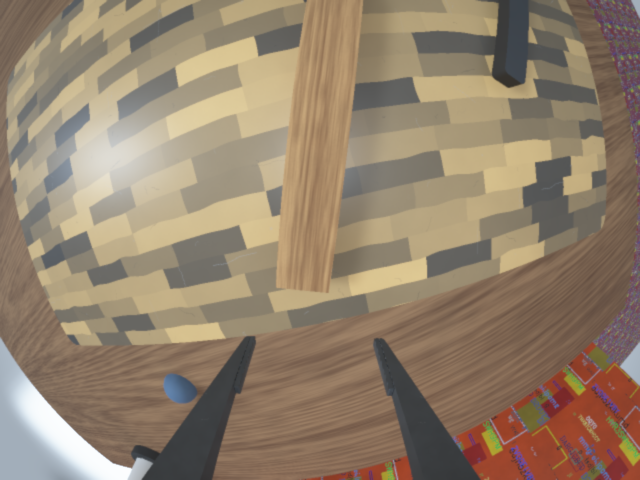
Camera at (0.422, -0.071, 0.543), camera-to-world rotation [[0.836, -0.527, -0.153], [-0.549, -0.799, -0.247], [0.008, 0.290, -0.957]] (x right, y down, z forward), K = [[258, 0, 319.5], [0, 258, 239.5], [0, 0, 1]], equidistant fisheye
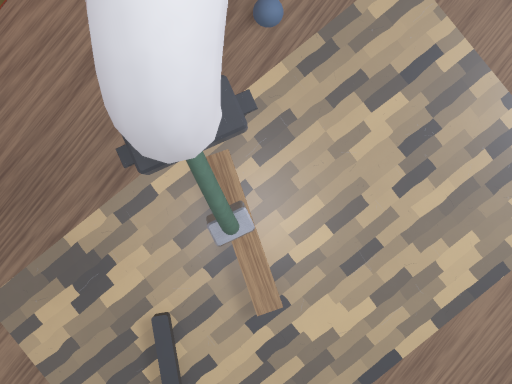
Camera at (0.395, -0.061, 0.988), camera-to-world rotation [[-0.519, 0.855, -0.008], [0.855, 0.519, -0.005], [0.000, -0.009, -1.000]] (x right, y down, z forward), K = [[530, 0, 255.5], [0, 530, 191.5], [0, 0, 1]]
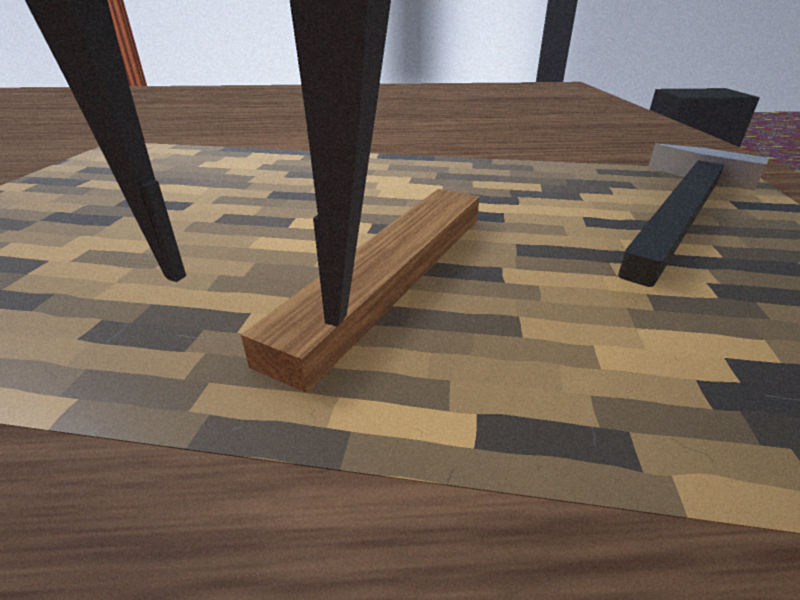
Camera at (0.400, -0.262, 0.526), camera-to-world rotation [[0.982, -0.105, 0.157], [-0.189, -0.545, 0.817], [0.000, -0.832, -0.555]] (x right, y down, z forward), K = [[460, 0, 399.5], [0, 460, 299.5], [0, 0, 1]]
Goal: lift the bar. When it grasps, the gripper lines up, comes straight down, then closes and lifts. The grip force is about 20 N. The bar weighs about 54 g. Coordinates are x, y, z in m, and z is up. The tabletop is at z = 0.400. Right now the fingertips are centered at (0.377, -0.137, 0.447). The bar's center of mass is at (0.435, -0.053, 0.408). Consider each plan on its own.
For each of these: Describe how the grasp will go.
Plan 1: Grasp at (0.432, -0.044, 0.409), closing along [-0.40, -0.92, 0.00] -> A finger hits the bar on the way in.
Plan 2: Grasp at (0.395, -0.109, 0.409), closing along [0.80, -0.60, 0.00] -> It's held firmly, and lifts cleanly.
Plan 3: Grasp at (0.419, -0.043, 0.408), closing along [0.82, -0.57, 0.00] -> A finger hits the bar on the way in.
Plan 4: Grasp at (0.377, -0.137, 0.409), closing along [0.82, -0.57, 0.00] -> The fingers miss it, and close on air.
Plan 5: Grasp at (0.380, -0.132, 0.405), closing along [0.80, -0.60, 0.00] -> The fingers miss it, and close on air.
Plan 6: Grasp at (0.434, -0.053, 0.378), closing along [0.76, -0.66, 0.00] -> A finger hits the table on the way in.
